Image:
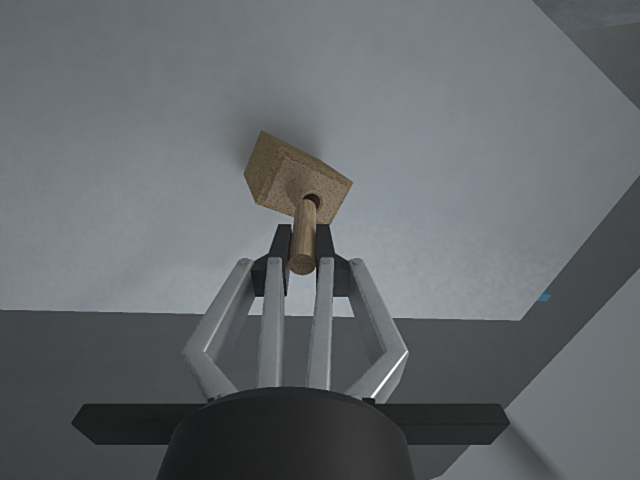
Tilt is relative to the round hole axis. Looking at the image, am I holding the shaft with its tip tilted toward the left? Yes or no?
No
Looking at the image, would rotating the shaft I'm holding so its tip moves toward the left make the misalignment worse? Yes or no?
No
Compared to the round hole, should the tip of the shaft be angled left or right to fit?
Left.
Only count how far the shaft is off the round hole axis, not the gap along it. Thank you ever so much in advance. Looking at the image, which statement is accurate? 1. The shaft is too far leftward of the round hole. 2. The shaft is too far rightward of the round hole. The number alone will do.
1
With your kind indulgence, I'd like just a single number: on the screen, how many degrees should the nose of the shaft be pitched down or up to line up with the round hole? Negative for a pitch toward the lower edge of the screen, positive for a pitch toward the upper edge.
-4.2°
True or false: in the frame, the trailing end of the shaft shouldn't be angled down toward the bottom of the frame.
True
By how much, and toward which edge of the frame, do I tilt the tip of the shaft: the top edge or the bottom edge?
4.2° toward the bottom edge
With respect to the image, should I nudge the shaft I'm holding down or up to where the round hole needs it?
down
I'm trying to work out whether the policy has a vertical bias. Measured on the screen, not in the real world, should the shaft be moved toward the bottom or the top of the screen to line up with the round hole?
Bottom
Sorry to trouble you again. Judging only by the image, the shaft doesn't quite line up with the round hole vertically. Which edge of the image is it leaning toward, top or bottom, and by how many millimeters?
Top, 2 mm
